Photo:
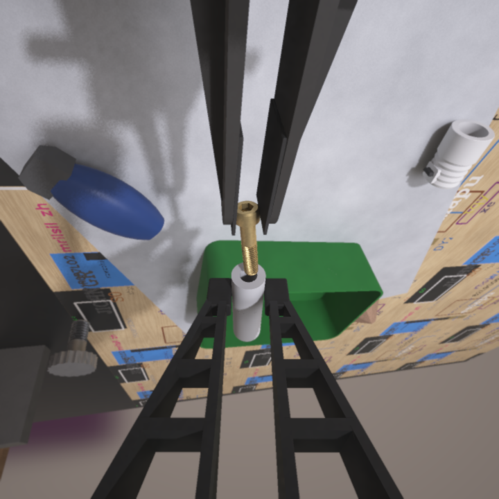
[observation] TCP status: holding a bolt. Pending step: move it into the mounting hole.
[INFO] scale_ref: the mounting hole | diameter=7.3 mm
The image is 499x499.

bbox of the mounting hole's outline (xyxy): [239, 268, 257, 282]
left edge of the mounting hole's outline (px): (239, 274)
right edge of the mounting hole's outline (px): (257, 275)
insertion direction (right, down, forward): [-0.02, 0.67, 0.75]
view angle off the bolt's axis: 44°
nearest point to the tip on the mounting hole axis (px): (248, 272)
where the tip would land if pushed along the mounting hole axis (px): (251, 273)
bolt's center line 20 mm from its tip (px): (248, 232)
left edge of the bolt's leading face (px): (244, 270)
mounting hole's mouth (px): (248, 275)
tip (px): (251, 270)
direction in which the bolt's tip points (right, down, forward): [0.06, 0.74, 0.67]

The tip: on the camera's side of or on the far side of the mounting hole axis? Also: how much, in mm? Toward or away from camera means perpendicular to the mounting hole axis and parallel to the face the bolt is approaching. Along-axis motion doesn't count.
1.1 mm to the far side

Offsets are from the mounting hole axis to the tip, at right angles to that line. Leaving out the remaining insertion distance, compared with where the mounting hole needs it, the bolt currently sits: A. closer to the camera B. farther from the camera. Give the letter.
B

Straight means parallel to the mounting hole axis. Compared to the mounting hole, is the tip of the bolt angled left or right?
Right.

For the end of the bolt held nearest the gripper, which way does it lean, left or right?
left

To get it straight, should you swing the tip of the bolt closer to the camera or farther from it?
farther

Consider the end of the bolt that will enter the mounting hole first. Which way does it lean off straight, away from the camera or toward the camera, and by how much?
Toward the camera, 6°
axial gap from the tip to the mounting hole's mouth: 1.8 mm
